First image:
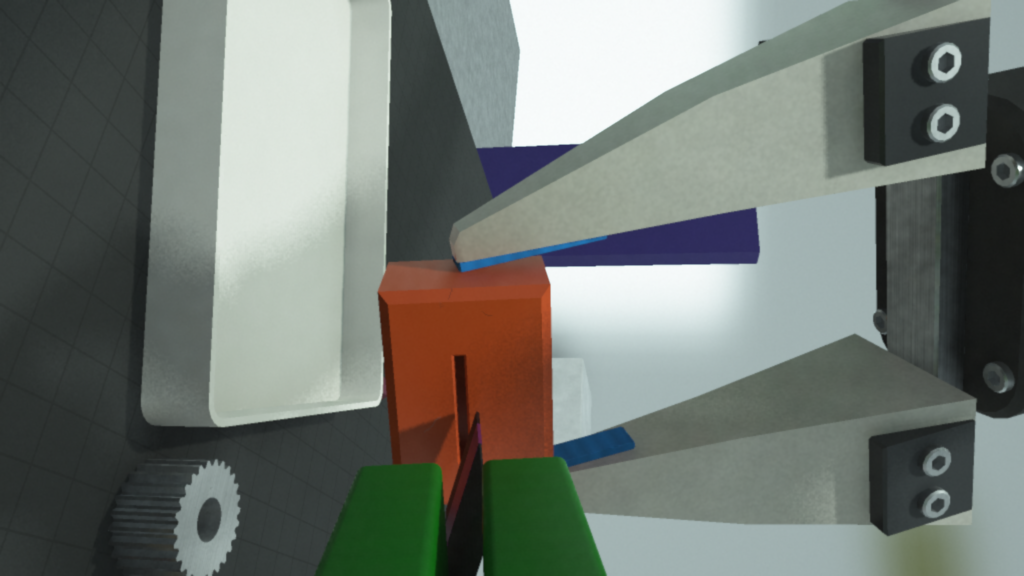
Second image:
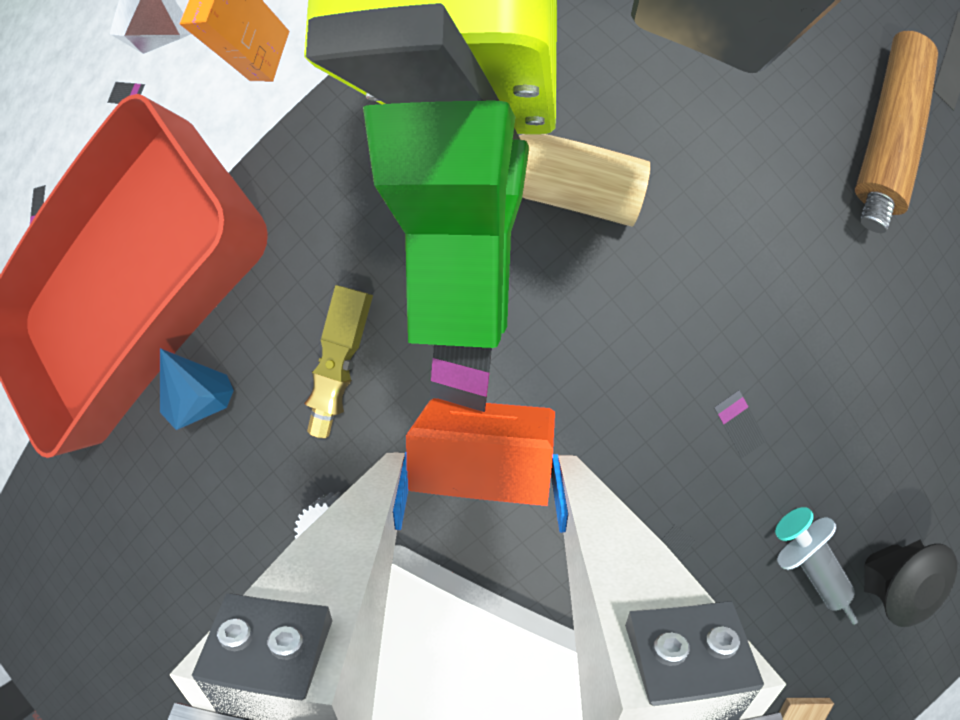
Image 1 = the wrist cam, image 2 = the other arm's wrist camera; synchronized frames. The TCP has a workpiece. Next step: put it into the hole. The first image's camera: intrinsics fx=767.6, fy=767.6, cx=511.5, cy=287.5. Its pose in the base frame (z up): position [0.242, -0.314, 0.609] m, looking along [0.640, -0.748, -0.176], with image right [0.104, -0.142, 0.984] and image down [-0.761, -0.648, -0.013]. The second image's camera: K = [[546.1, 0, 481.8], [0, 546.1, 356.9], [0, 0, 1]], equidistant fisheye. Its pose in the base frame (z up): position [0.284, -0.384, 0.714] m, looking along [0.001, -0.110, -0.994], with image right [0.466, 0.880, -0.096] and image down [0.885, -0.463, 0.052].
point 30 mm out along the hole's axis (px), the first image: (458, 544)
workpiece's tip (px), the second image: (456, 403)
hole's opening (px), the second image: (483, 415)
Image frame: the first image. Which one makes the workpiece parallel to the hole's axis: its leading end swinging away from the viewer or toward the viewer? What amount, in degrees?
4 deg toward
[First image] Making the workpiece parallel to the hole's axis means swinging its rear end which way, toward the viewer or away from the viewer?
away
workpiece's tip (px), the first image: (462, 461)
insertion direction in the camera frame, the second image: [-0.04, 0.96, 0.27]
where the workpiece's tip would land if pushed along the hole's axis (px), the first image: (462, 452)
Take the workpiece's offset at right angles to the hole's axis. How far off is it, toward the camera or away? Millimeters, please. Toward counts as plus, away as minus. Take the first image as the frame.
-6.6 mm
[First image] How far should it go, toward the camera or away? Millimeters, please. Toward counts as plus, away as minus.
+6.6 mm
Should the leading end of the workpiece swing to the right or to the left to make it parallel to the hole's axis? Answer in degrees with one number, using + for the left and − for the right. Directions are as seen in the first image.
-1
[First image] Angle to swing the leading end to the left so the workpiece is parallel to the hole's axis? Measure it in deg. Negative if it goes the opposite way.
-1
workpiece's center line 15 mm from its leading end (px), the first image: (464, 518)
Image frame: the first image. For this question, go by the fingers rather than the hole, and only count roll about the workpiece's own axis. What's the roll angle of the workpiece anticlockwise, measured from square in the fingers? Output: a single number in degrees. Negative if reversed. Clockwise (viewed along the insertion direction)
-19
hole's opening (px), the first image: (461, 410)
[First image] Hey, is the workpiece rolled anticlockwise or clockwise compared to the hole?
clockwise
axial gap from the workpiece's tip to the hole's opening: 0.24 cm
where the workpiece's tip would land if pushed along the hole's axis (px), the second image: (456, 412)
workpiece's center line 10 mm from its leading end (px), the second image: (460, 365)
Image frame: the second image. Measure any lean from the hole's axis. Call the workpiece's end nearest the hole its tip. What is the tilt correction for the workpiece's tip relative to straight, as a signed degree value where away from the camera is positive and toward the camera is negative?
-2°
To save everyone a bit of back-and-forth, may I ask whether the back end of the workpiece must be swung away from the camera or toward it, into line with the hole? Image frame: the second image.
Away
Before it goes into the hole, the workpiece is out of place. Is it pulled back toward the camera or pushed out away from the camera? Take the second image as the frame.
Pushed out
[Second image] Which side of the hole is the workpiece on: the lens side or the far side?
the far side
